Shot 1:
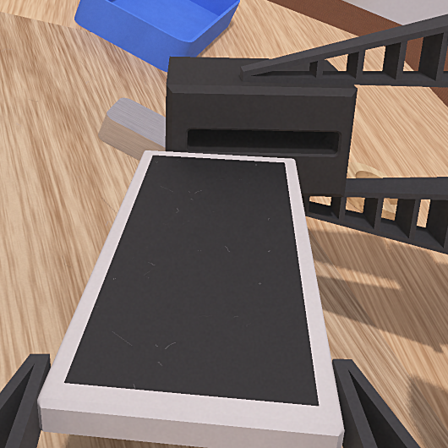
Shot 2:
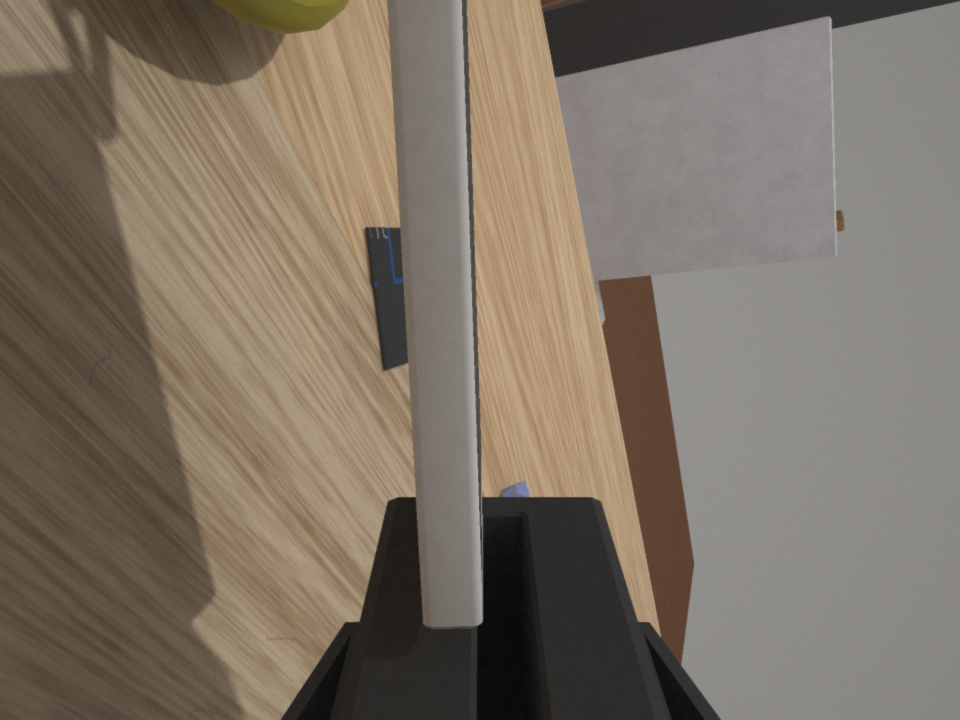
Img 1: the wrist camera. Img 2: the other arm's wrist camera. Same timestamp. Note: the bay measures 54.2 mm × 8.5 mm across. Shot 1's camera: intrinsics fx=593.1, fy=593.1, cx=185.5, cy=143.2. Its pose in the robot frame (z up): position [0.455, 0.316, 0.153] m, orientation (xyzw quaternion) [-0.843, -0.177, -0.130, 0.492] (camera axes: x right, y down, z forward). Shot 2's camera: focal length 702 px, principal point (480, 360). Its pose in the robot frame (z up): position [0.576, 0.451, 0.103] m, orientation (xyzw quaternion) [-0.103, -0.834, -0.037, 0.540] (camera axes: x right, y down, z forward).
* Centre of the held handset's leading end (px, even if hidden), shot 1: (218, 163)
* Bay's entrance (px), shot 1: (263, 142)
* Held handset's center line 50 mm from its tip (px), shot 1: (209, 234)
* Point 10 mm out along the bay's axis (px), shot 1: (266, 152)
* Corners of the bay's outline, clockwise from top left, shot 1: (187, 129), (340, 132), (337, 155), (187, 152)
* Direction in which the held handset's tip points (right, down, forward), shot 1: [0.10, -0.37, 0.93]
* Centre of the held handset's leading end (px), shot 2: (459, 534)
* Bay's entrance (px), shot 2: (505, 612)
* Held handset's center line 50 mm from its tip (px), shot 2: (446, 232)
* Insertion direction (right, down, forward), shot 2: [0.00, 0.94, 0.34]
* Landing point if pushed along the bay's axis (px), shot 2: (459, 548)
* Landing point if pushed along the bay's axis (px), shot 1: (218, 160)

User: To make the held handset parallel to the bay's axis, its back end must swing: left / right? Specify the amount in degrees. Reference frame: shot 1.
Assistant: Right, 6°

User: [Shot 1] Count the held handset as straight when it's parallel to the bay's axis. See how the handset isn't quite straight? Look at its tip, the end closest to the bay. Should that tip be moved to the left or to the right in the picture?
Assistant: Left

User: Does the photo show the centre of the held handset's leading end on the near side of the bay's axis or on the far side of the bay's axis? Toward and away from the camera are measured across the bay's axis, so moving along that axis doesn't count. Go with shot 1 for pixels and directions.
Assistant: Far side

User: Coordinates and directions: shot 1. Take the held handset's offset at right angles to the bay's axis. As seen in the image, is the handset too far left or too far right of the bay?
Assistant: Too far left

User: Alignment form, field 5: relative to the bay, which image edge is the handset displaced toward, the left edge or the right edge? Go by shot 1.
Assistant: Left edge

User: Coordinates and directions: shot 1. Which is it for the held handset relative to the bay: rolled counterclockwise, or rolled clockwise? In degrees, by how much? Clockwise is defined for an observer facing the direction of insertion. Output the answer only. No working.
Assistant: 0°

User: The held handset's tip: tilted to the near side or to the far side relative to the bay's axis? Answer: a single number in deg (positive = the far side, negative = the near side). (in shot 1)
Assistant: 0

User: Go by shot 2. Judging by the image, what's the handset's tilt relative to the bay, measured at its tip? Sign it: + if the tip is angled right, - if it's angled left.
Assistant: 2°

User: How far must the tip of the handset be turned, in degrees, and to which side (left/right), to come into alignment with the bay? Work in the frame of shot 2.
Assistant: 2 degrees, left
